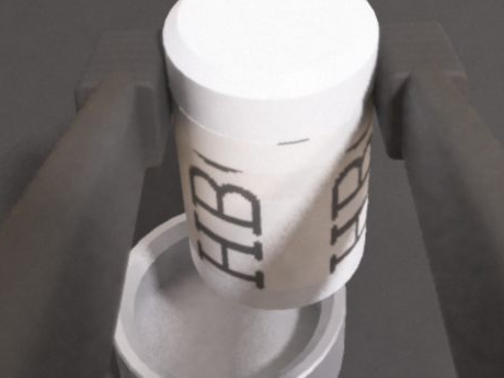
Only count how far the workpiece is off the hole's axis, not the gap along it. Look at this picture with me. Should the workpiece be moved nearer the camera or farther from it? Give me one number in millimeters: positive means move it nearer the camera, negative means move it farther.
+1.1 mm

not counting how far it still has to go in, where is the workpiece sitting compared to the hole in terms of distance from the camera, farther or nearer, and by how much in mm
farther, 1.1 mm

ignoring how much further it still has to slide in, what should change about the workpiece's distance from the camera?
make it closer

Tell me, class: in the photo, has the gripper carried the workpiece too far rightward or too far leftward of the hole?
It has carried it too far rightward.
